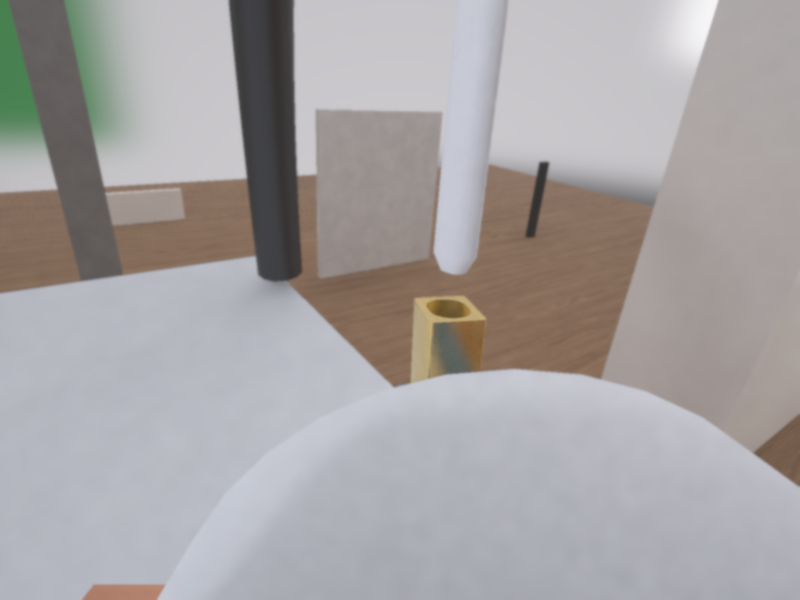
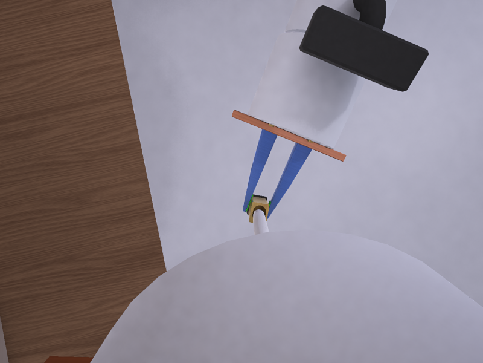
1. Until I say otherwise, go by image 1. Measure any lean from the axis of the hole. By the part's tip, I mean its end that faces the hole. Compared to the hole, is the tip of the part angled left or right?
Left.
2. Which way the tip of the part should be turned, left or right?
It should be turned to the right.
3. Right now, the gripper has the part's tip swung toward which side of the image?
Left
